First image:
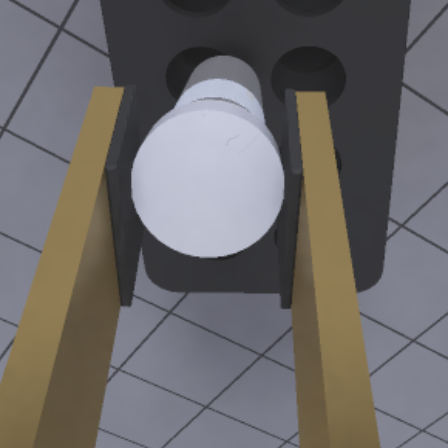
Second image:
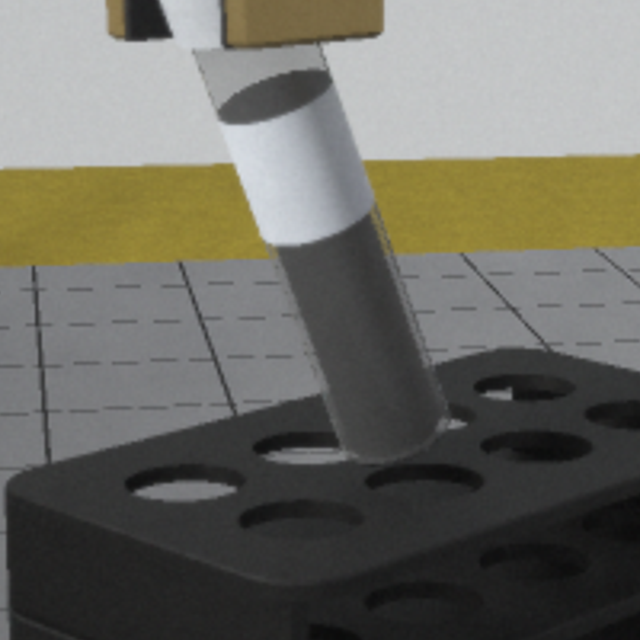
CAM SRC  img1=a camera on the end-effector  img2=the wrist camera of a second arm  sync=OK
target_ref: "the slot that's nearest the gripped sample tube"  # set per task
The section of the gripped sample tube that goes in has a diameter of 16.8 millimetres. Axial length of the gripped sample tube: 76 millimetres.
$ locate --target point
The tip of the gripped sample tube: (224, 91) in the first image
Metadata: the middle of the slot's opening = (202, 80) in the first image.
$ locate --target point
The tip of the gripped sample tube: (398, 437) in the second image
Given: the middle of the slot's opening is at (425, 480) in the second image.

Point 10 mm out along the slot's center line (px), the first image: (198, 102)
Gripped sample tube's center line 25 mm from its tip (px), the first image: (220, 112)
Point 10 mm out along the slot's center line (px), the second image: (425, 415)
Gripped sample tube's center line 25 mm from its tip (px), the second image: (345, 292)
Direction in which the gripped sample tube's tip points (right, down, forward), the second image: [0.27, 0.87, 0.41]
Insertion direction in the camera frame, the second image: [-0.02, 0.98, 0.19]
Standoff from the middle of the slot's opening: 5.6 mm
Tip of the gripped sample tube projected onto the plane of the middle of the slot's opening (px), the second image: (398, 473)
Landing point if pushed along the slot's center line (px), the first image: (225, 79)
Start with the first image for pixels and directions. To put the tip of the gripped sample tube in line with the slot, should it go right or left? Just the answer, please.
Left
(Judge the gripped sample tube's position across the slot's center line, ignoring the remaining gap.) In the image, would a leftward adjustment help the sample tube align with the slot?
Yes
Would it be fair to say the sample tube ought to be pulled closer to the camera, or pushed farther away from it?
pushed
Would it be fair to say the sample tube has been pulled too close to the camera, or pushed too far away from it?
pulled
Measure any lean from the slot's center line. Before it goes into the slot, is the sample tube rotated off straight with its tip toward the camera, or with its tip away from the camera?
It's rotated with its tip away from the camera.
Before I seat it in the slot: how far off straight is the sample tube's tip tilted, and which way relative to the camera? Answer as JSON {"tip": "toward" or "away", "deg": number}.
{"tip": "away", "deg": 22}
